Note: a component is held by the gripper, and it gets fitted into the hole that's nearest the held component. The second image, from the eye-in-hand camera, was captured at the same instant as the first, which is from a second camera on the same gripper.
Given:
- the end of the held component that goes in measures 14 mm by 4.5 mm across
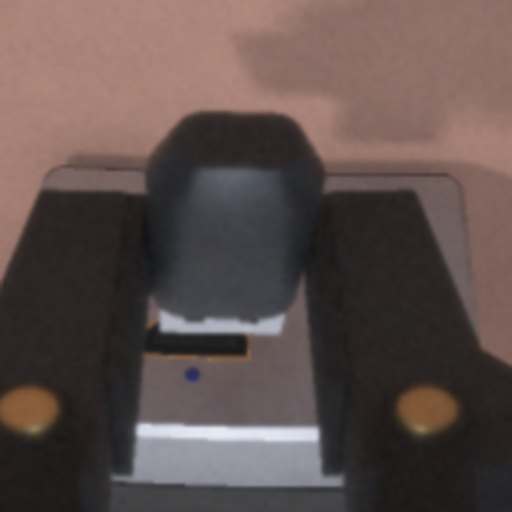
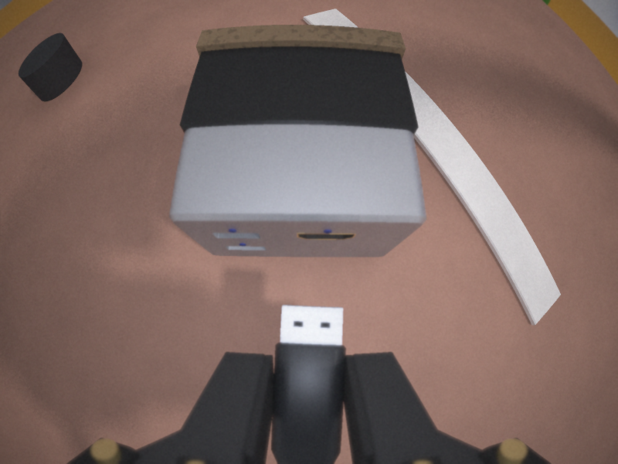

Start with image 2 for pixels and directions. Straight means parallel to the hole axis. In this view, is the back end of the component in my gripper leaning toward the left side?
Yes

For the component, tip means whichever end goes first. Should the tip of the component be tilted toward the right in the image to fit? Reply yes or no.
no

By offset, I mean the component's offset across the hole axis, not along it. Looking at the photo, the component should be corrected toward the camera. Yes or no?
No

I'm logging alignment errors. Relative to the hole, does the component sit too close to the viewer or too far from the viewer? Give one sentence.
It sits too close to the viewer.

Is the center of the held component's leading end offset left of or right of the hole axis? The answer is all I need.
Left

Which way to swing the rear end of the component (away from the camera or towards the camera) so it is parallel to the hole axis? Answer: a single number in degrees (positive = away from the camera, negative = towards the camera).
2

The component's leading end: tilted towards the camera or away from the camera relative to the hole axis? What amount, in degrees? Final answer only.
2 deg away
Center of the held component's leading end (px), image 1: (220, 316)
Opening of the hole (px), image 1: (194, 339)
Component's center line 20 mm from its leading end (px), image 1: (228, 246)
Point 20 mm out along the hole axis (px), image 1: (190, 276)
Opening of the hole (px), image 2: (325, 236)
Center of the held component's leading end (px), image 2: (312, 306)
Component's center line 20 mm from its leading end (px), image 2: (308, 389)
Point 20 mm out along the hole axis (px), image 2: (326, 312)
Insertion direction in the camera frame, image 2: [0.00, -0.96, 0.28]
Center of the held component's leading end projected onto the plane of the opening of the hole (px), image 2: (312, 231)
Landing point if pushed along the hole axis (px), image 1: (221, 371)

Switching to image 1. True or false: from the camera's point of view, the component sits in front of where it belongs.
True

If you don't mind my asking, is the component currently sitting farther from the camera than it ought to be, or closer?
closer
